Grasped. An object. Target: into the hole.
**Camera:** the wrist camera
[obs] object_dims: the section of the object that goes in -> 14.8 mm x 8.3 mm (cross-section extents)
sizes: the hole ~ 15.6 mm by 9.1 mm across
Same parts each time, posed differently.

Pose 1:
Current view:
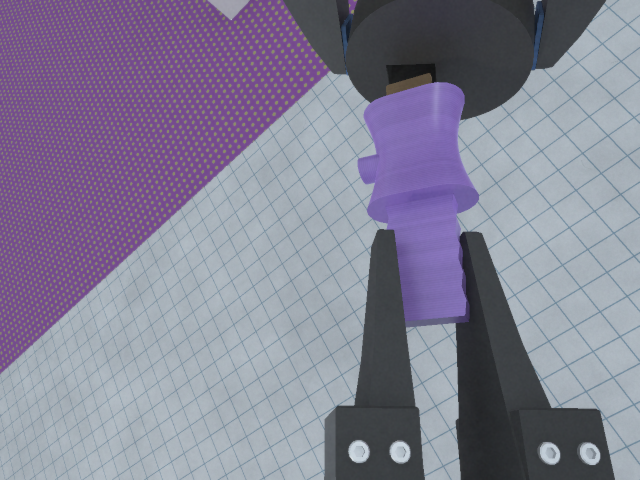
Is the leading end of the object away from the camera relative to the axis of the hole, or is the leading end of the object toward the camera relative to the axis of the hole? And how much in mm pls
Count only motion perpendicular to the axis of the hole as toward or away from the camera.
away, 1.6 mm

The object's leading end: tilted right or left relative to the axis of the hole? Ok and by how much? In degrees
left, 10 degrees

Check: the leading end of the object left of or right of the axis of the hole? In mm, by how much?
right, 0.3 mm

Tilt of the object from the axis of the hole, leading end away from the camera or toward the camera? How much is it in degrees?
away, 3 degrees
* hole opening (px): [411, 74]
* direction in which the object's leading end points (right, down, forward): [0.01, -0.91, 0.40]

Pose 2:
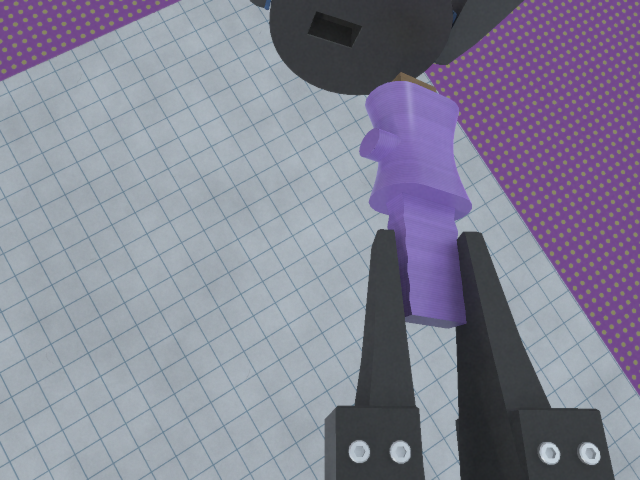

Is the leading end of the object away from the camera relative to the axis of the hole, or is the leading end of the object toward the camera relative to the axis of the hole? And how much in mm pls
away, 13.8 mm

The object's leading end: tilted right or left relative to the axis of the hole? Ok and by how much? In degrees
left, 2 degrees

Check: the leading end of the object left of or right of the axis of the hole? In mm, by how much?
right, 24.7 mm

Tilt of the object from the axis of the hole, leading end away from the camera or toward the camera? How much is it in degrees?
toward, 2 degrees
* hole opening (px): [334, 30]
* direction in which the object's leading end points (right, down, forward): [0.01, -0.91, 0.40]

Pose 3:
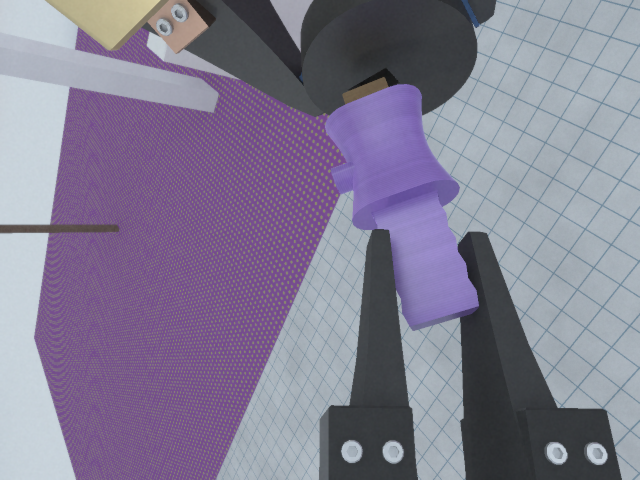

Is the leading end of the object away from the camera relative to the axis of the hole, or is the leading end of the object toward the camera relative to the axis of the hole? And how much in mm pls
toward, 6.1 mm

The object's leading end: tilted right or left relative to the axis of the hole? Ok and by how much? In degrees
left, 10 degrees

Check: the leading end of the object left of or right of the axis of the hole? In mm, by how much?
left, 3.0 mm
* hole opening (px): [373, 86]
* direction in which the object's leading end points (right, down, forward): [-0.22, -0.88, 0.42]

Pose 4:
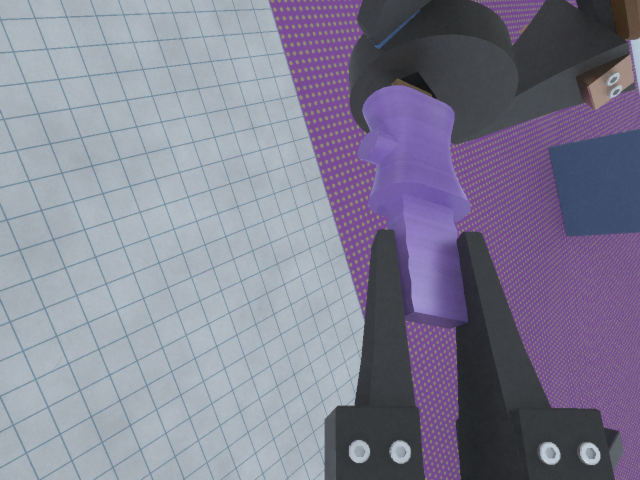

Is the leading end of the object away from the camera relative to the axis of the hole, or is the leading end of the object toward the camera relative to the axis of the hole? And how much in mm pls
toward, 4.5 mm

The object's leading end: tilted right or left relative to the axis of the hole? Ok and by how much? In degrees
left, 1 degree

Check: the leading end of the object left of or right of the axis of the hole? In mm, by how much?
left, 3.0 mm

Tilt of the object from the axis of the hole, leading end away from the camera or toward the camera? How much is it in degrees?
away, 3 degrees
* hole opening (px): [415, 90]
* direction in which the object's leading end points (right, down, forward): [0.00, -0.89, 0.45]
